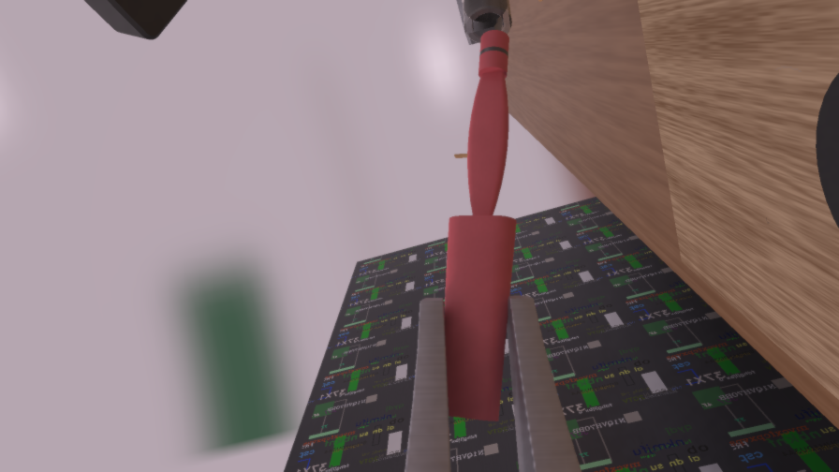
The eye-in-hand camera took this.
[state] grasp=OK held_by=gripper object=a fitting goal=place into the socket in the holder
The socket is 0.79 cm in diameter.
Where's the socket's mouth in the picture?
x=488, y=26

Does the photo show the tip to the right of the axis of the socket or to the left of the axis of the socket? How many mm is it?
1.4 mm right

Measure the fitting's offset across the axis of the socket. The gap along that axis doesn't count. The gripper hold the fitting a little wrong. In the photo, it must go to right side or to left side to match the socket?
Left side

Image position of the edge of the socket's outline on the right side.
x=503, y=23

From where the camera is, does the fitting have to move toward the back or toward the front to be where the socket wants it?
front

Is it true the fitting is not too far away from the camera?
No

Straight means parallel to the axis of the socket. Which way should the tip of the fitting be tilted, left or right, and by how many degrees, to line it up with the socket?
Left, 9 degrees

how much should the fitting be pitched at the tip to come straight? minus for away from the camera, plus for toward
-14°

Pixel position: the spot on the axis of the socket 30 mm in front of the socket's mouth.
x=497, y=117

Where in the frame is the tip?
x=495, y=37

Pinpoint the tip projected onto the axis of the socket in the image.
x=489, y=36

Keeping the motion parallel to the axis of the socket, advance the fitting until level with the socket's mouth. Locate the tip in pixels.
x=494, y=27

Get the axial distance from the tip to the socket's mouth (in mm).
3.7

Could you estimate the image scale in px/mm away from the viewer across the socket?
3.1
